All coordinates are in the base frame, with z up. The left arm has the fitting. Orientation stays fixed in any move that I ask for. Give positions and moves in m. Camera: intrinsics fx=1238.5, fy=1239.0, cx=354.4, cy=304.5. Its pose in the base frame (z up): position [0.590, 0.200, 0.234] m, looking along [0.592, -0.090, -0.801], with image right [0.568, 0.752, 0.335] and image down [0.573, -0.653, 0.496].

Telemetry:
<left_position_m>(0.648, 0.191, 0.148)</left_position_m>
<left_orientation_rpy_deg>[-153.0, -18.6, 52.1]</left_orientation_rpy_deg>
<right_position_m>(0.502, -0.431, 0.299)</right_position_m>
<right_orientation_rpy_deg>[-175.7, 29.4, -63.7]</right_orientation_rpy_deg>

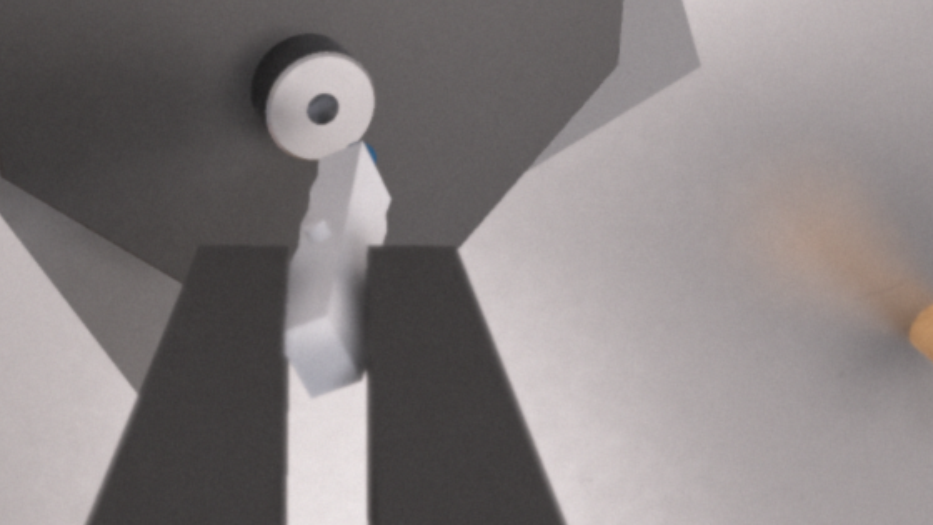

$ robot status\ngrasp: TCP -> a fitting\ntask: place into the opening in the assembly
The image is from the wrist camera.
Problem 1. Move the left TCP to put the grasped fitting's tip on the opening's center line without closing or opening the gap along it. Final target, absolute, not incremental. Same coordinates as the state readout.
(0.647, 0.191, 0.148)

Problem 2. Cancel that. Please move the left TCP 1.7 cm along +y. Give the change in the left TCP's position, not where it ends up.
(0.000, 0.017, 0.000)
